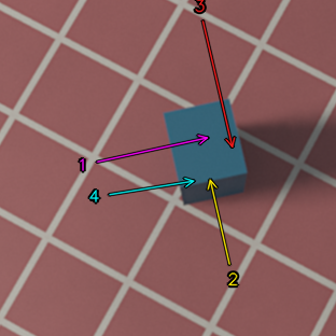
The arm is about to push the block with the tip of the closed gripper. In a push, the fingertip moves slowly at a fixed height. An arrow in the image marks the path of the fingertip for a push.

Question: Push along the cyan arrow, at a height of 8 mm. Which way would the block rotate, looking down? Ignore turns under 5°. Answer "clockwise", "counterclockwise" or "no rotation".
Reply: counterclockwise

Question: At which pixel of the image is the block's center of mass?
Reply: (205, 154)
